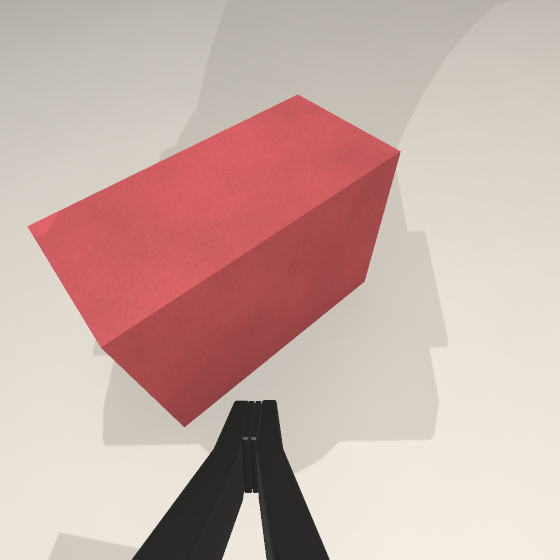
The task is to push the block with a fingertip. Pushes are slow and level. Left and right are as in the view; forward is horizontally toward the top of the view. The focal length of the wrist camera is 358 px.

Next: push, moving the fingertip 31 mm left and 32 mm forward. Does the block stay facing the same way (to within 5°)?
No

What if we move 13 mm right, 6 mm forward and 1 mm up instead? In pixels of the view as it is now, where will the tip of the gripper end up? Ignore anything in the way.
(301, 402)
